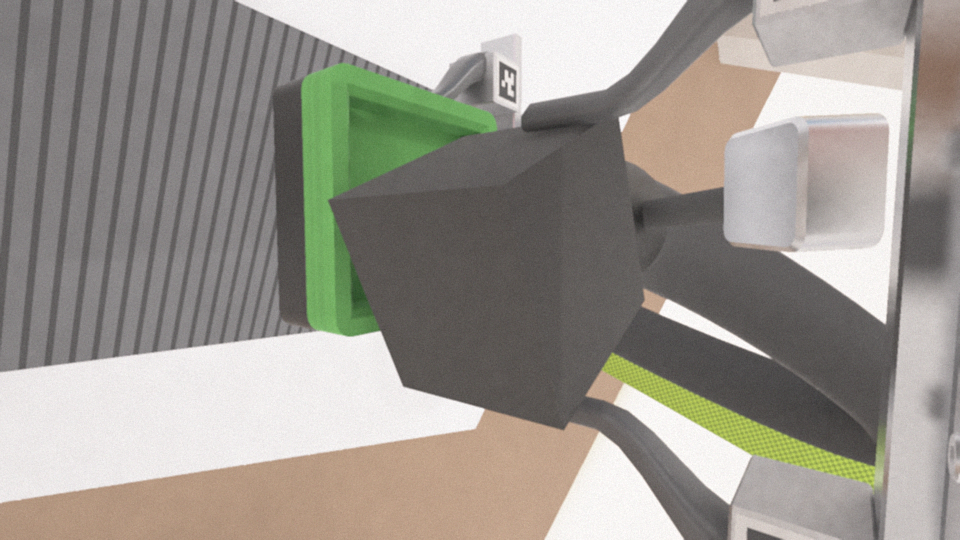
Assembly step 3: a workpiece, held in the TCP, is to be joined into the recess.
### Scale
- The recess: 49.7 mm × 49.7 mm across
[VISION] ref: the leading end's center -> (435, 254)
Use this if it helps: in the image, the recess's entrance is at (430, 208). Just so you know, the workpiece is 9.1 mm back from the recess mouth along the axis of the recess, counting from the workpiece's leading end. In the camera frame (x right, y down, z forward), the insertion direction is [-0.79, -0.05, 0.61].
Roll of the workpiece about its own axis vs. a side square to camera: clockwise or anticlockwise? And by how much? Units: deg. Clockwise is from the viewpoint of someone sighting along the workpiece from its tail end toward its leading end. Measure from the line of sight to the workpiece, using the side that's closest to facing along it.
Anticlockwise, 27 deg
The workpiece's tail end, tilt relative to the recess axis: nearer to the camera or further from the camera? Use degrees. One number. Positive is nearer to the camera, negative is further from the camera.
0
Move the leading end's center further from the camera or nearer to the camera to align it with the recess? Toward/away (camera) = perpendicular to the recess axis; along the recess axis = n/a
Further
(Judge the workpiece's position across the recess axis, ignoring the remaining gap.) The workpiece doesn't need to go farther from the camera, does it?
Yes, it does.
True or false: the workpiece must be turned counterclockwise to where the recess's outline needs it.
False
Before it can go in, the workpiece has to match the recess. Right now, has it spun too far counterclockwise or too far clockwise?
counterclockwise
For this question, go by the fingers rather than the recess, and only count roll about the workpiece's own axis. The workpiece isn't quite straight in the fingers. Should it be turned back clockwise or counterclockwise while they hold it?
It should be turned back clockwise, 24 degrees.
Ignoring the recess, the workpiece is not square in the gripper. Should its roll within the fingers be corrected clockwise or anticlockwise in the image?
Clockwise
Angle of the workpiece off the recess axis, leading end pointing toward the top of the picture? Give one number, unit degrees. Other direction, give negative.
0
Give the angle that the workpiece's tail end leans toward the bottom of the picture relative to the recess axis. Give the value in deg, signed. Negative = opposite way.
0
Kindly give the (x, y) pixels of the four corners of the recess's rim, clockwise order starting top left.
(354, 93), (485, 131), (485, 290), (358, 309)
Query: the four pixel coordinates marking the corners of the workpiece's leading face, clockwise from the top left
(327, 200), (463, 136), (505, 289), (402, 386)
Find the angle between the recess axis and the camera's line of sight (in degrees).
47 deg
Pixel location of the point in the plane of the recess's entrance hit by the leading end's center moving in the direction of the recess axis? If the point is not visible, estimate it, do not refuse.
(409, 253)
